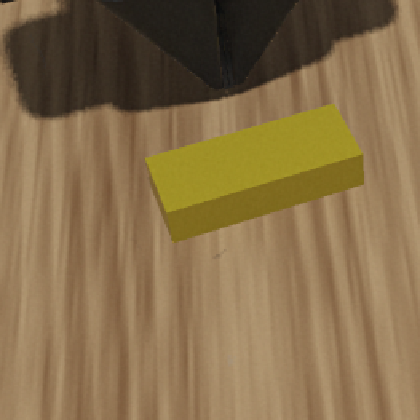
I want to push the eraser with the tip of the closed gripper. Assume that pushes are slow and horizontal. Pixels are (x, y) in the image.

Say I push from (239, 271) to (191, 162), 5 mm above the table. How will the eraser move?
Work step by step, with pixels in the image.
In the image, it goes mostly up.
The center of mass is at (255, 171).
The push's line passes left of the center of mass.
Pushing up, left of the center of mass, turns it clockwise.
Answer: It slides, and turns clockwise by about 50° (seen from above).
